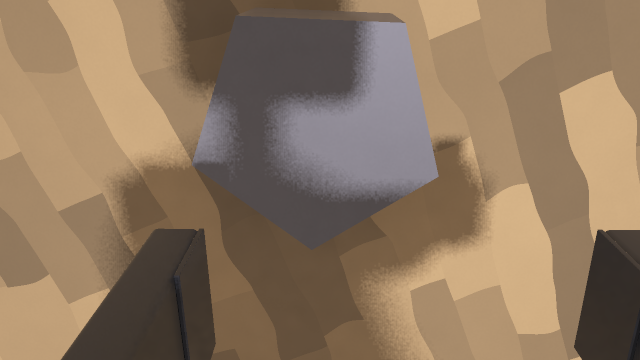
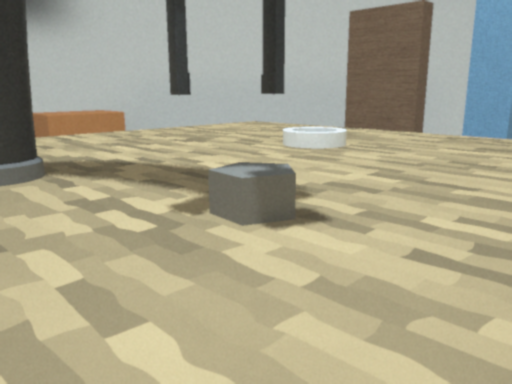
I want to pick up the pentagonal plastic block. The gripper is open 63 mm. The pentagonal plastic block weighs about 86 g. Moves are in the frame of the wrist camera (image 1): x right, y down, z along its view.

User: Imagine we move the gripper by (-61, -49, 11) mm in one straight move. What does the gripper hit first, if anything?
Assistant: Nothing

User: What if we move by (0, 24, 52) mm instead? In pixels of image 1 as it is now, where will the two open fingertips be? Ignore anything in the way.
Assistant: (250, 337) and (485, 340)
